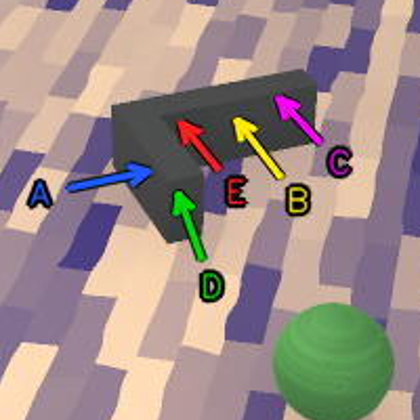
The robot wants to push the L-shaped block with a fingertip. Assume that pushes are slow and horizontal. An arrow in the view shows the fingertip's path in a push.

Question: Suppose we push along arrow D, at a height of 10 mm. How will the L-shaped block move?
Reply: It slides, and turns clockwise by about 10° (seen from above).
